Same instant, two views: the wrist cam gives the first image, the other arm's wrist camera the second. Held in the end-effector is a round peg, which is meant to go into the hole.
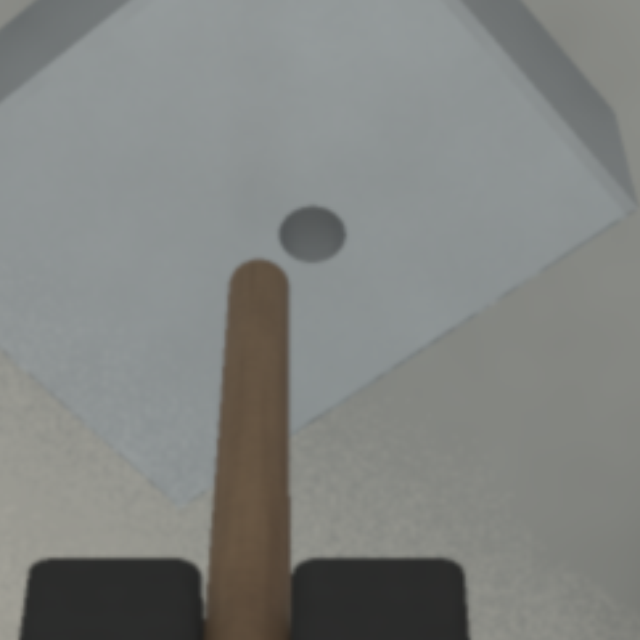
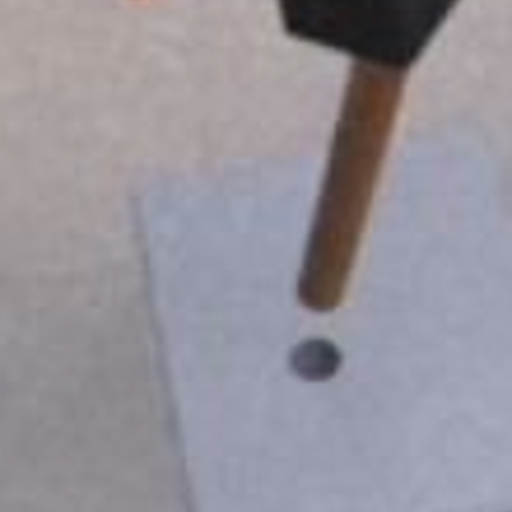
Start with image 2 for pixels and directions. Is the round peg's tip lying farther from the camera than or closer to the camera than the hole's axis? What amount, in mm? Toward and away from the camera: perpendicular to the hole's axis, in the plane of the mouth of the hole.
Farther, 3.8 mm

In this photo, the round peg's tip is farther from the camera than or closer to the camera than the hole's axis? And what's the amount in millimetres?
Farther, 3.8 mm

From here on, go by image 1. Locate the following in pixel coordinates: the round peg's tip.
[259, 286]

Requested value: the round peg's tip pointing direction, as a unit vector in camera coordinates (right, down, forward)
[-0.01, -0.39, 0.92]

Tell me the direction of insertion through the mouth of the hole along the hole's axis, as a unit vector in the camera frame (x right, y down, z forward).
[0.00, -0.59, 0.81]

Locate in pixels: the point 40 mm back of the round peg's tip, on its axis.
[249, 563]

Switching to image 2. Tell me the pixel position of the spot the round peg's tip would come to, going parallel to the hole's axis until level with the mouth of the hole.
[322, 324]

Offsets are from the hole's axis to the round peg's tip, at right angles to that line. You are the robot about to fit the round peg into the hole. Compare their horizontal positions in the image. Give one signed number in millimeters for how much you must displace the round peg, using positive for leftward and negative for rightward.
+1.1 mm

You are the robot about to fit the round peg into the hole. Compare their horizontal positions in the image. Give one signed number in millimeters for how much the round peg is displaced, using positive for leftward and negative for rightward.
-1.1 mm

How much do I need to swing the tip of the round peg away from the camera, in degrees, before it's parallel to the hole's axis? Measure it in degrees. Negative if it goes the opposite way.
-7.8

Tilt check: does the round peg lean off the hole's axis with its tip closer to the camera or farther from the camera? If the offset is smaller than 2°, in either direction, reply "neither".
Farther

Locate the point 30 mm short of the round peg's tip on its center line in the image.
[372, 94]

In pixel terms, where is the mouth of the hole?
[314, 359]

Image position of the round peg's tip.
[319, 292]

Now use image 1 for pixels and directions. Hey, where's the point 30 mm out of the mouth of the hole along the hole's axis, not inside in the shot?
[314, 508]

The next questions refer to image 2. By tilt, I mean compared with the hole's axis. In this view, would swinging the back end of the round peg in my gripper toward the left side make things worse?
No

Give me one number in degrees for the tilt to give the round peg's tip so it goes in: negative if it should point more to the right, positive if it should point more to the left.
-10.7°

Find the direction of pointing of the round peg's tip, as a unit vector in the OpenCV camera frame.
[-0.23, 0.41, 0.88]

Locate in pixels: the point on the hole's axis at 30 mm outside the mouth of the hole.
[286, 137]

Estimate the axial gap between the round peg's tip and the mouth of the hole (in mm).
4.8 mm

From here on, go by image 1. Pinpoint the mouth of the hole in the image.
[312, 234]

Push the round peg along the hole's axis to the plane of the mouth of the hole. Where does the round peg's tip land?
[260, 249]

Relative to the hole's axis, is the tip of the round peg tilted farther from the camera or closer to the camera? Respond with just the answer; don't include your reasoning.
Farther

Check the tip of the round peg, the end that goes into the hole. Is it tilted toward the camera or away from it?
Away from it

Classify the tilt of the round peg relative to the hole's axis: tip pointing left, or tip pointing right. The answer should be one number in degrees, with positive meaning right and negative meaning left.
-0.2
